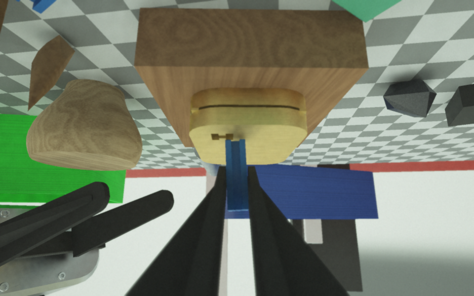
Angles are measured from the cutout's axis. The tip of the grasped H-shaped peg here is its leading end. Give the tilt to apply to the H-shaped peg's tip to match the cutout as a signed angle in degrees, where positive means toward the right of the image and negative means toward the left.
+3°
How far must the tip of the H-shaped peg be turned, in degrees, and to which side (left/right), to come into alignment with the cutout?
3 degrees, right
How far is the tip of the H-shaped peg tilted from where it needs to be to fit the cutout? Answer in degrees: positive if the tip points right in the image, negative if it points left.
-3°
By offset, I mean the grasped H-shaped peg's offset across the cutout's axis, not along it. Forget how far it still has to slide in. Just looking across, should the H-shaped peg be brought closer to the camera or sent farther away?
closer
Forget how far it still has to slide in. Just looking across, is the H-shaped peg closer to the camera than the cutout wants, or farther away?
farther away
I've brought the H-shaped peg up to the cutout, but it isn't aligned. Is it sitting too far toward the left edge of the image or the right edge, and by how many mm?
The right edge, 5.7 mm
